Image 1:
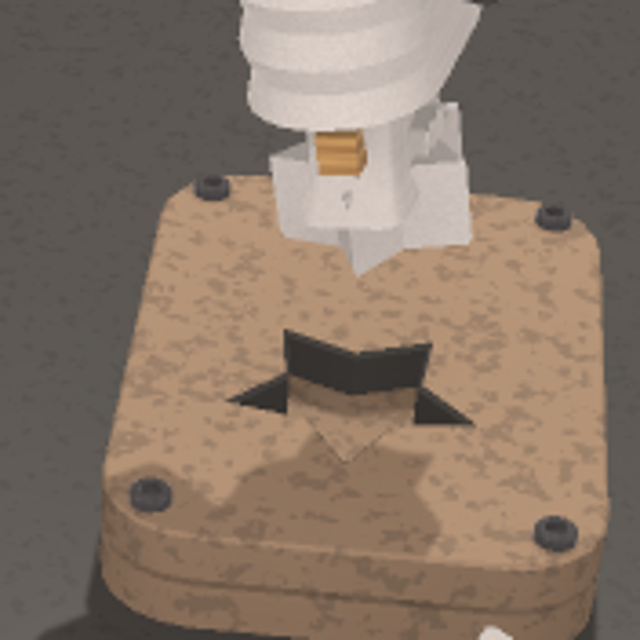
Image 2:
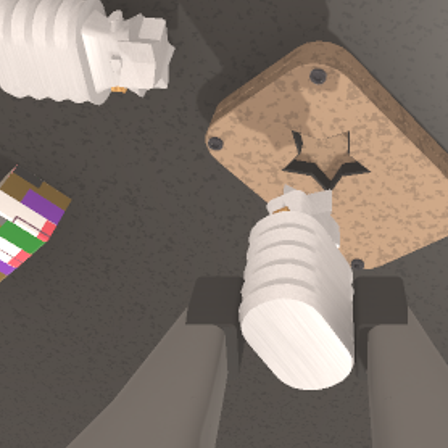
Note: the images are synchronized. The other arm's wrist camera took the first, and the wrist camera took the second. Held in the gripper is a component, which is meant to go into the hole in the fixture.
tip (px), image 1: (384, 224)
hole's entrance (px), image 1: (352, 390)
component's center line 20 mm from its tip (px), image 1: (364, 35)
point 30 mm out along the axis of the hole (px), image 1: (379, 128)
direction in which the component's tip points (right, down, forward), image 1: [0.15, 0.72, 0.68]
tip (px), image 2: (304, 211)
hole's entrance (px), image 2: (324, 160)
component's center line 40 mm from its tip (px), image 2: (298, 330)
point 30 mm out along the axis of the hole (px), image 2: (309, 240)
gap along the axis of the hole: 21 mm
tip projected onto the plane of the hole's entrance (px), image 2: (315, 157)
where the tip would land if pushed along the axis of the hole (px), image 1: (365, 404)

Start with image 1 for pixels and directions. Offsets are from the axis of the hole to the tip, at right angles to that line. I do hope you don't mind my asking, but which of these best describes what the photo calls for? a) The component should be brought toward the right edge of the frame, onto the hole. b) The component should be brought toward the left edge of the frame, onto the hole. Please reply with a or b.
b

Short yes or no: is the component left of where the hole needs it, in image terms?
No

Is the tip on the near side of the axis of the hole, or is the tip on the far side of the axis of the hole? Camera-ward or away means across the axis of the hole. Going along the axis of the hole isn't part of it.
near side

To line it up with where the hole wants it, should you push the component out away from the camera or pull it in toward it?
Push out

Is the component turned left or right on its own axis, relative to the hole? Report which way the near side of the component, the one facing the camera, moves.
left

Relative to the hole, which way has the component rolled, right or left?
left
